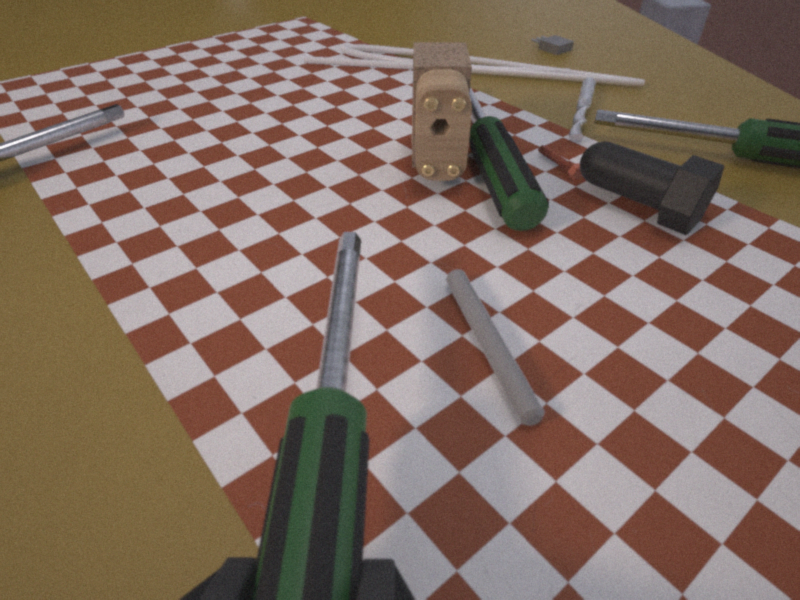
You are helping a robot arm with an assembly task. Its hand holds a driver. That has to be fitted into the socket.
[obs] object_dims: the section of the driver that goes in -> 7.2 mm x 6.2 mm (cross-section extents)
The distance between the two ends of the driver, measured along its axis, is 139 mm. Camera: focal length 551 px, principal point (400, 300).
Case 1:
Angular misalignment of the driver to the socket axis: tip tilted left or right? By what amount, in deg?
0 degrees
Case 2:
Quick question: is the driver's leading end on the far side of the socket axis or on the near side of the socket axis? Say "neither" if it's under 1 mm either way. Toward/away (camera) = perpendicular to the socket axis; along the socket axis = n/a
Far side
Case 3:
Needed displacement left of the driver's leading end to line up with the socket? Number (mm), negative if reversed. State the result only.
-32
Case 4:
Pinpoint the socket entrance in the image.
(440, 127)
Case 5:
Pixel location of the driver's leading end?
(350, 238)
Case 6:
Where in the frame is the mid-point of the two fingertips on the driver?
(310, 576)
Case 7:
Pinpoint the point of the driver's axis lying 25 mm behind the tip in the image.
(344, 289)
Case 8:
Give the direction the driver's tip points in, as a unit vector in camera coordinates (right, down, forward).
[0.01, -0.67, 0.74]
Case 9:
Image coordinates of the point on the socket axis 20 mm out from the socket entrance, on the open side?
(442, 151)
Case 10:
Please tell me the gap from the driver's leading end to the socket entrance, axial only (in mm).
68 mm
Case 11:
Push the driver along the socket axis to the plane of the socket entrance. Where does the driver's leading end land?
(362, 141)
